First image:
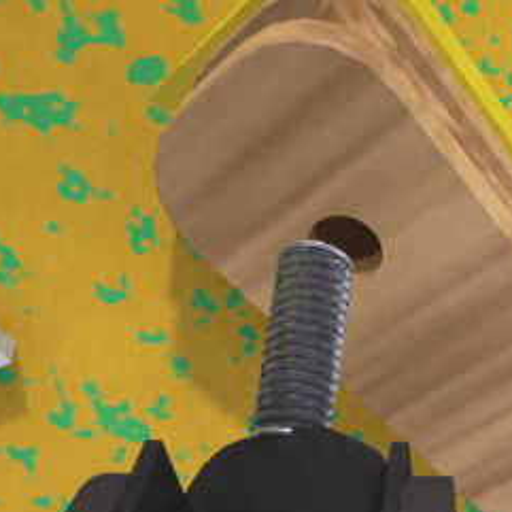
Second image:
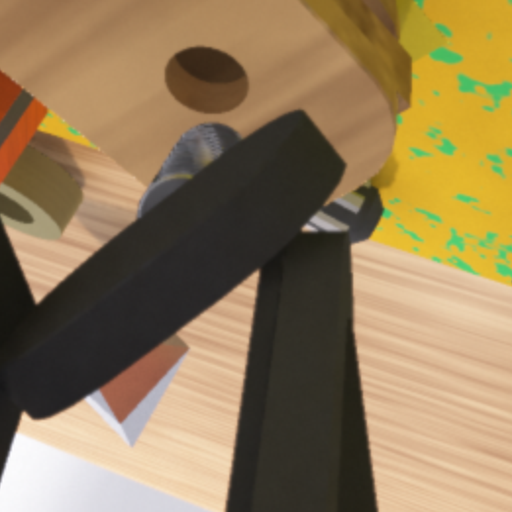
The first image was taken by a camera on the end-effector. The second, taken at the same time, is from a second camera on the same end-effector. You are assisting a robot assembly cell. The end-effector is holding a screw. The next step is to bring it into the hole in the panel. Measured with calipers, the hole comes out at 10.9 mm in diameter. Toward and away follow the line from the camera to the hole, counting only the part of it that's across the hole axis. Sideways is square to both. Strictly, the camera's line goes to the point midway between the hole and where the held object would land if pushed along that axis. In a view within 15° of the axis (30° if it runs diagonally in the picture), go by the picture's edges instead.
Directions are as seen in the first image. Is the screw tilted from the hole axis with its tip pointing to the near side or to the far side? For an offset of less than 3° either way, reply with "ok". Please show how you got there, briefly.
If it were straight, the screw would be seen about 34° from end-on
It's seen about 61° from end-on
Its back end leans 61 - 34 = 27° to the far side, so its tip points to the near side
Final answer: near side

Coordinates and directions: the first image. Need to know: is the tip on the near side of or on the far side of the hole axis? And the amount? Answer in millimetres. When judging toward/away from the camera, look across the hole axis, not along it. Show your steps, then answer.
The first image: tip at (317, 259), hole at (344, 250)
The second image: tip at (213, 159), hole at (206, 81)
Let g be the gap along the axis, d the offset away from the first image's camera, and s the offset to the right in the first image
s ≈ -3.2 mm
In the first image it looks 2.1 mm out along the axis: 0.54 g + 0.84 d + 0.02 s = 2.1
In the second image it looks 9.3 mm out along the axis: 0.63 g - 0.77 d - 0.05 s = 9.3
Solving: g = 9.9 mm, d = -3.8 mm
Final answer: 3.8 mm to the near side

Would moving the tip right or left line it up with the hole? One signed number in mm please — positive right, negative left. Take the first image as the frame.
3.2
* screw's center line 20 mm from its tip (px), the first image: (296, 400)
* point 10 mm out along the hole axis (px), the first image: (334, 289)
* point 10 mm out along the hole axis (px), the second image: (195, 131)
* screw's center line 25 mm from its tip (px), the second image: (185, 217)
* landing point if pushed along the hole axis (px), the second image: (223, 109)
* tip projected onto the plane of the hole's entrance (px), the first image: (328, 220)

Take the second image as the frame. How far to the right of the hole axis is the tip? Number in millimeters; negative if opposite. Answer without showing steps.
2.9
